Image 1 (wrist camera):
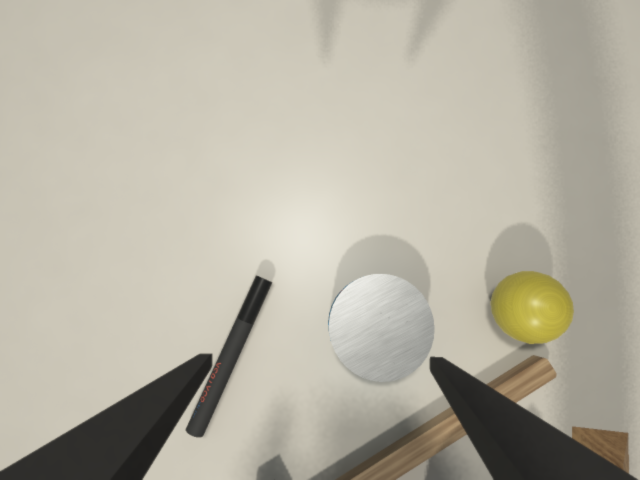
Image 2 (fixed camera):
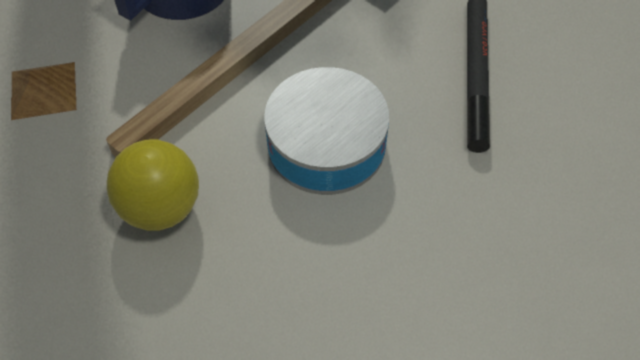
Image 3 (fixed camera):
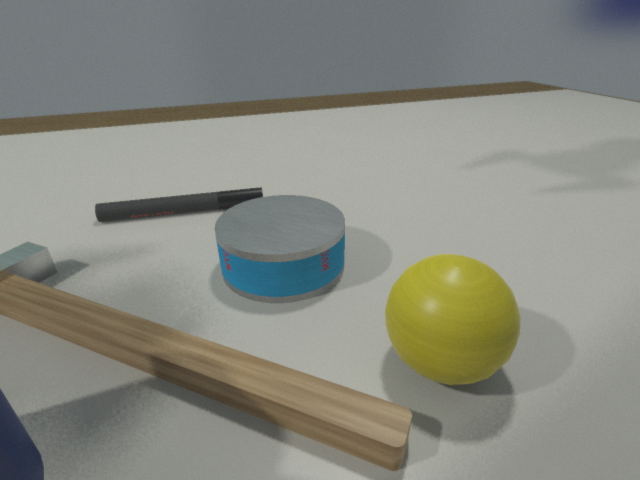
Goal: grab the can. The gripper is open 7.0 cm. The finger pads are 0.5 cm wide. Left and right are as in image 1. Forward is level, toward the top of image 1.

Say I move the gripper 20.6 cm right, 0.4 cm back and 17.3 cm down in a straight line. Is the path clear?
No.
